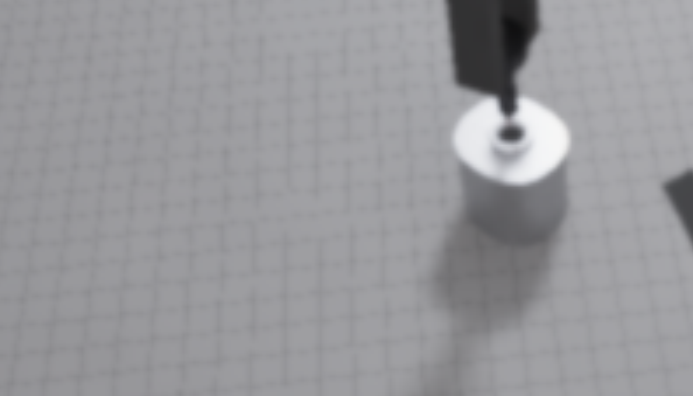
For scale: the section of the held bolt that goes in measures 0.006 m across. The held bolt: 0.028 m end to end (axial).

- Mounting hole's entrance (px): [511, 131]
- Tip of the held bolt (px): [509, 109]
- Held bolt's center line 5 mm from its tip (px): [507, 97]
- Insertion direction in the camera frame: [0.02, 0.59, 0.80]
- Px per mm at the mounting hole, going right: 4.0
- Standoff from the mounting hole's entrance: 8.4 mm
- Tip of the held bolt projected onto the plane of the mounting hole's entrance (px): [511, 131]
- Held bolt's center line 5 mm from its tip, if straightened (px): [508, 96]
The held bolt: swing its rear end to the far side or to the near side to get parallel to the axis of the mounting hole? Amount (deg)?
Can't tell exactly from this view: somewhere between 9 degrees to the near side and 20 degrees to the far side. I'd look again from closer, or from another side.
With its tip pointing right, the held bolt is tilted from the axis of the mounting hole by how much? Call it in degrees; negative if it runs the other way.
3
